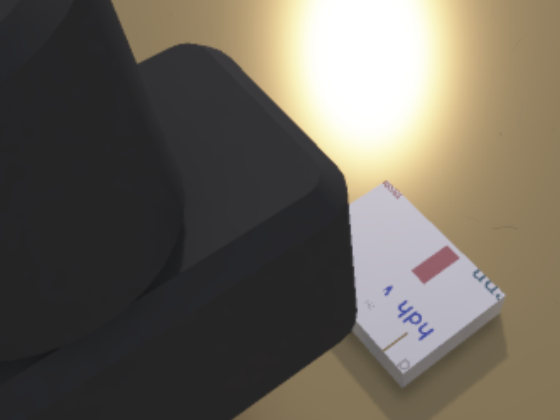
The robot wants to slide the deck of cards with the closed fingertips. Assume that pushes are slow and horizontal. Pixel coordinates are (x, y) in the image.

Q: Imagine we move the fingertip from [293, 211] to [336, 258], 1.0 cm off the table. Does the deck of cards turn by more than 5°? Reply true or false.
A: true
